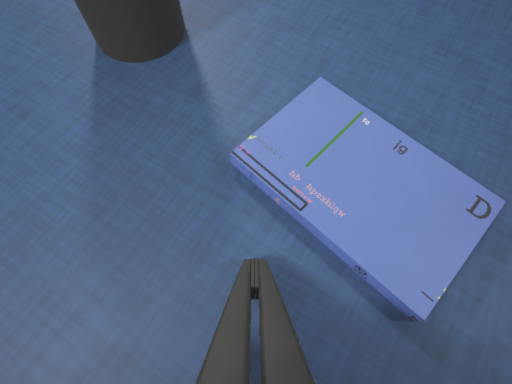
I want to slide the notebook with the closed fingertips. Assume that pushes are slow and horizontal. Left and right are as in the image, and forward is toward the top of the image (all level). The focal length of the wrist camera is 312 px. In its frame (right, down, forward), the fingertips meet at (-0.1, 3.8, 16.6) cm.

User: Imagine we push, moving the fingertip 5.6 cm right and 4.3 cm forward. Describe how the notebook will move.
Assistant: It slides along with almost no turn.

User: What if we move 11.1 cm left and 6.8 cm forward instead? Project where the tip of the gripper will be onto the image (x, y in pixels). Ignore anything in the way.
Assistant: (77, 155)
